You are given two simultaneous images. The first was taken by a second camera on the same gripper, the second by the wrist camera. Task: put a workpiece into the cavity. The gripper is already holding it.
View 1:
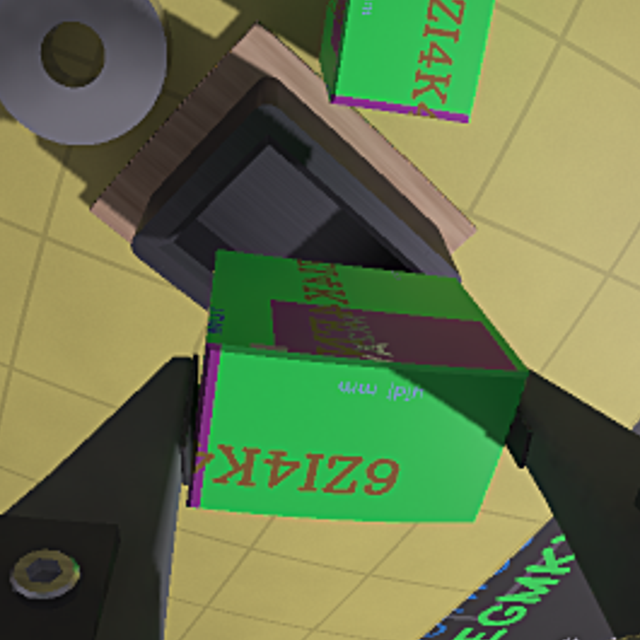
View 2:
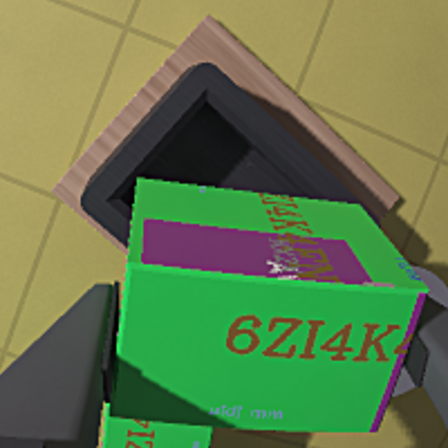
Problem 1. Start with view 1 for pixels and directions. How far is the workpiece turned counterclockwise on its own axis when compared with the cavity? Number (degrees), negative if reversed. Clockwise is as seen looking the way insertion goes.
34

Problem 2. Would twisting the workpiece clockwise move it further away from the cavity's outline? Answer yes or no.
No

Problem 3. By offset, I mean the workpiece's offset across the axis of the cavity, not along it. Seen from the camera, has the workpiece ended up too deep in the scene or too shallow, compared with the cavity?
Too shallow

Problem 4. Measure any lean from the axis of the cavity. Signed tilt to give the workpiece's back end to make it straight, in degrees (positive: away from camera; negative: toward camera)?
+9°

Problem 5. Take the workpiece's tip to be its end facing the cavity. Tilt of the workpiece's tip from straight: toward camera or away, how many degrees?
Away, 9°

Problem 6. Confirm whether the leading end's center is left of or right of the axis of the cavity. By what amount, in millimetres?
right, 4 mm

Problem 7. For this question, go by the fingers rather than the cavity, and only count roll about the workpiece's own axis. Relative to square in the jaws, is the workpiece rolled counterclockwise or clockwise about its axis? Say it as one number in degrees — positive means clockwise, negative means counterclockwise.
8

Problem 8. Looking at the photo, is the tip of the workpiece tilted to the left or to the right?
To the left.

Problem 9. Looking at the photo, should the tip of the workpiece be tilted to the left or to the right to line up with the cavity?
To the right.
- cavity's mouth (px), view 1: (299, 267)
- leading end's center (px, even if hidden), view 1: (326, 332)
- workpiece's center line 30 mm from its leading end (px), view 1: (353, 436)
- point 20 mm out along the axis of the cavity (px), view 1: (302, 325)
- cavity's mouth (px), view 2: (237, 216)
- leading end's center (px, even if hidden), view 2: (239, 255)
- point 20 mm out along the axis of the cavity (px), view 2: (255, 239)
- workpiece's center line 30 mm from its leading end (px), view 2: (264, 350)
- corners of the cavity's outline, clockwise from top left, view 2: (207, 101), (347, 229), (263, 321), (119, 200)
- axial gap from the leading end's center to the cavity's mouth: 24 mm
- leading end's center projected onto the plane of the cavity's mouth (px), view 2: (219, 224)
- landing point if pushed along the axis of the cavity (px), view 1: (319, 259)

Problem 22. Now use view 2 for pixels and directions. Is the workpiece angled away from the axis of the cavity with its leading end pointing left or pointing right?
right

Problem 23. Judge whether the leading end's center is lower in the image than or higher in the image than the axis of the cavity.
lower

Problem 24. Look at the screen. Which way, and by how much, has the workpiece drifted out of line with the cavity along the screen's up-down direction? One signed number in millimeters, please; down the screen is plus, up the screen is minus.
+2 mm
